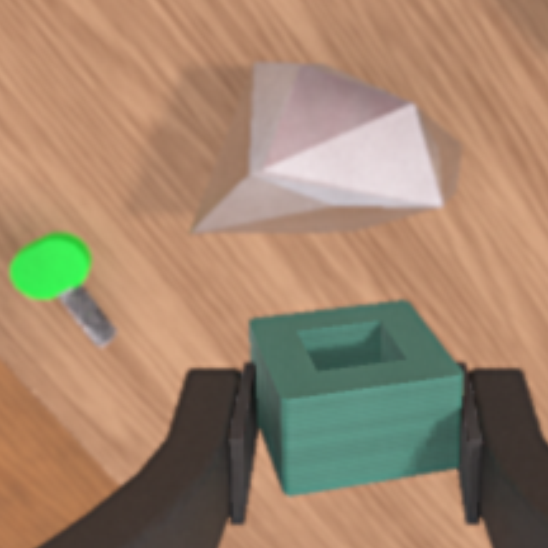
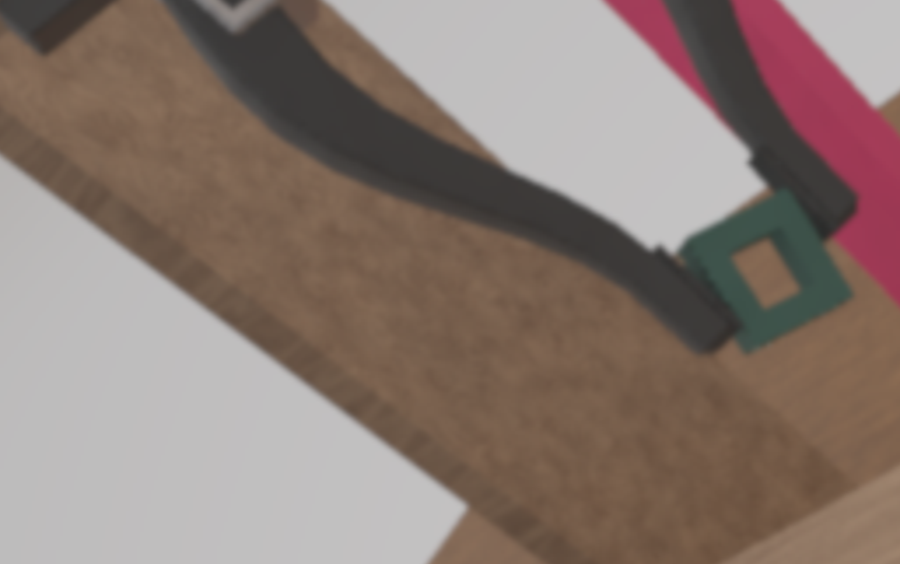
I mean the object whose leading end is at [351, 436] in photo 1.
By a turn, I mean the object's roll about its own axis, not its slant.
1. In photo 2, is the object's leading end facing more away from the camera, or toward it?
Toward
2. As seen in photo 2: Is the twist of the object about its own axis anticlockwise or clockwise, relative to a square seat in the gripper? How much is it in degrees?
Clockwise, 15°
